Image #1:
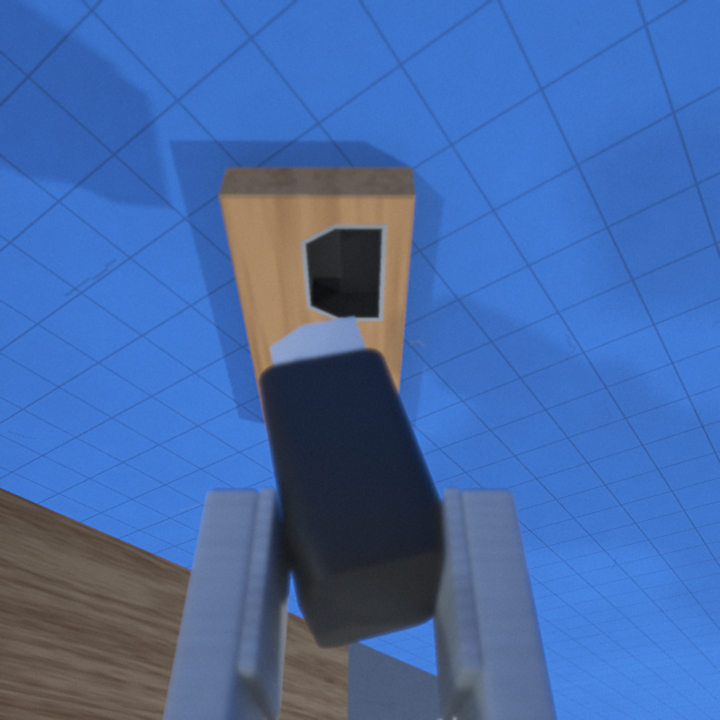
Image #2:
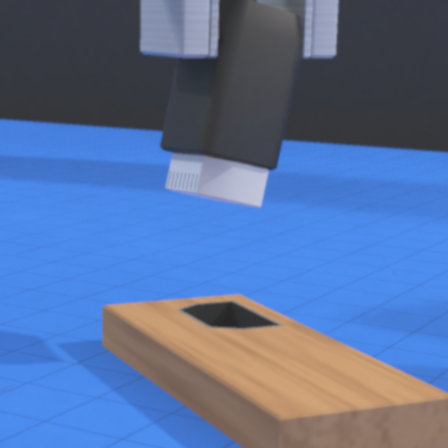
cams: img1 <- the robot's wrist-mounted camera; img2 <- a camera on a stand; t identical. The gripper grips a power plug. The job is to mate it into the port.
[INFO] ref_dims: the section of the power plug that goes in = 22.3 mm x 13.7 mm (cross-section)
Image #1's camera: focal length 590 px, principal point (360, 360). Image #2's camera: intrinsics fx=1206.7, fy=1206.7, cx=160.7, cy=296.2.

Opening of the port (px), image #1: (344, 276)
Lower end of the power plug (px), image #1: (315, 372)
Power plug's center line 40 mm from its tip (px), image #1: (376, 599)
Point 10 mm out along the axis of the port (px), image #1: (343, 310)
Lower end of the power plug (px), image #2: (208, 197)
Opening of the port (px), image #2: (225, 315)
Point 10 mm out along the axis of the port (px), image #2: (226, 271)
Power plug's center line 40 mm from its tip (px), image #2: (247, 12)
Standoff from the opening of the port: 26.1 mm
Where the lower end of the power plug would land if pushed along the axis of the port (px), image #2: (205, 316)
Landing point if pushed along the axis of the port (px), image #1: (322, 272)
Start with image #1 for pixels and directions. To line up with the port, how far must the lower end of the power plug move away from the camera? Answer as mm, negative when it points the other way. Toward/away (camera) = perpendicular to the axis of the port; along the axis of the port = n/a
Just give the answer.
+0.7
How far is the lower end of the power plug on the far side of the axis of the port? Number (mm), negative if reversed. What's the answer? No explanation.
-0.7
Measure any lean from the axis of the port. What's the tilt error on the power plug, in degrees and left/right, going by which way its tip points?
13° left
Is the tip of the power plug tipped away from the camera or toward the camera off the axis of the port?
Away
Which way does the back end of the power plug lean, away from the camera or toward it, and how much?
Toward the camera, 5 degrees.
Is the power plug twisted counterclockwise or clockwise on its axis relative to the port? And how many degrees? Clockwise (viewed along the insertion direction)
0°
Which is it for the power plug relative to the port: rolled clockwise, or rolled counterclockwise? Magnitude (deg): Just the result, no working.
0°
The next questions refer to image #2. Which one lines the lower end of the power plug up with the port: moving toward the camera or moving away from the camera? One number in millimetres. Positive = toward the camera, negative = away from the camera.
-1.1
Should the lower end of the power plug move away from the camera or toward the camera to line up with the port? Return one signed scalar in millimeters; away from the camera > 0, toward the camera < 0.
+1.1
